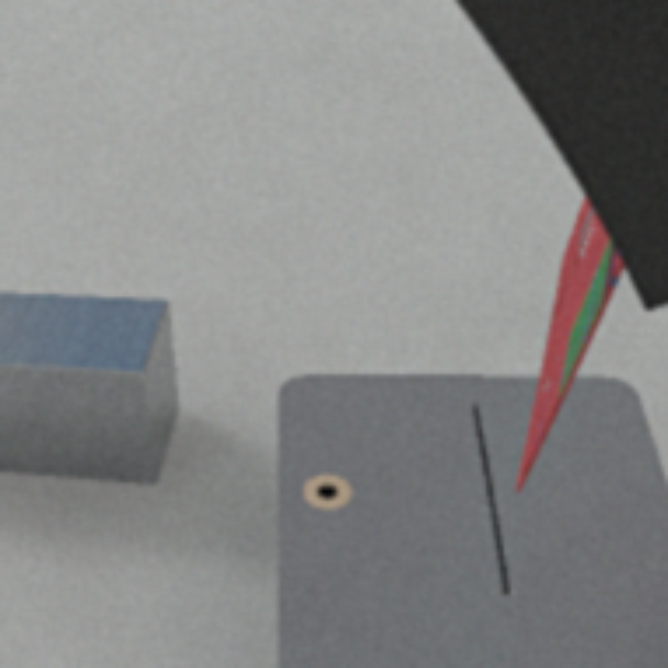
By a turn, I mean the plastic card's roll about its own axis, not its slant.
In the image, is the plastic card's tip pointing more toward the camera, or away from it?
away
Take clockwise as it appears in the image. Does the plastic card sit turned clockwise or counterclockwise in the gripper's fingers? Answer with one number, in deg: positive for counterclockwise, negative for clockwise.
-16
